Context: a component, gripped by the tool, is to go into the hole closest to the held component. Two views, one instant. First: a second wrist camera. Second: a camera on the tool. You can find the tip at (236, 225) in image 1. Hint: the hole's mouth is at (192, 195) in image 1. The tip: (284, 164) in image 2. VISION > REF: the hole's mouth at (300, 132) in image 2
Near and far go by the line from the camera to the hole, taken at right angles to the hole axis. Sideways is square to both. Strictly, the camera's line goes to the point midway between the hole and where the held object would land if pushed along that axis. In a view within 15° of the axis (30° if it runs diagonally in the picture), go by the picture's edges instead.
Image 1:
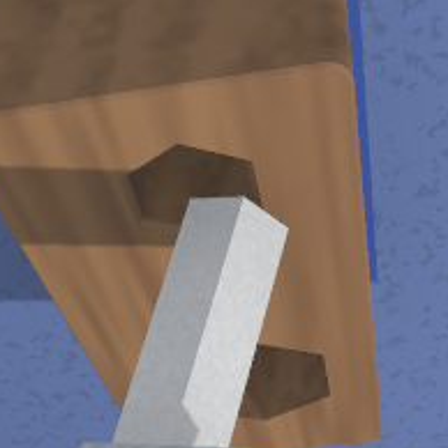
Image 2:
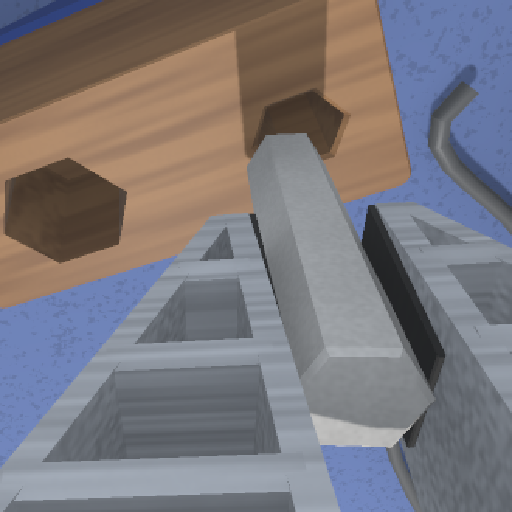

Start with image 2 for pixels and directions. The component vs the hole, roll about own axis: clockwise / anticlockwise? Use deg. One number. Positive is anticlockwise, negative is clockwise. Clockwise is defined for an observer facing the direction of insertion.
-18

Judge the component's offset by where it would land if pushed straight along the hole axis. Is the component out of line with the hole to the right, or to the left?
left

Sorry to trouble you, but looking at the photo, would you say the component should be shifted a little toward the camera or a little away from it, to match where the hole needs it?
toward

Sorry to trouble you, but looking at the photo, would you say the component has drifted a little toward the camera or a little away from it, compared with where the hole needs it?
away

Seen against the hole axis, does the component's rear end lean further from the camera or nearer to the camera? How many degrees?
16° nearer

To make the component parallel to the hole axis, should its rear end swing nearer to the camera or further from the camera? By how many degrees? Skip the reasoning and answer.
16° further
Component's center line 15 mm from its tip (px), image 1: (202, 339)
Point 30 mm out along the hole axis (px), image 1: (195, 440)
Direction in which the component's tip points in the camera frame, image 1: [0.24, -0.91, 0.35]
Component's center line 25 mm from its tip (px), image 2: (305, 228)
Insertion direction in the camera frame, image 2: [0.02, -0.63, 0.77]
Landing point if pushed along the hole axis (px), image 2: (283, 158)
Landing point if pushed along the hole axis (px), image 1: (236, 213)

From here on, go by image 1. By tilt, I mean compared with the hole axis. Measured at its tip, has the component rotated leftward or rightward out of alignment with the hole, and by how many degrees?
Rightward, 16°

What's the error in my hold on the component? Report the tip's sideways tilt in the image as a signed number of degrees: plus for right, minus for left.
16°
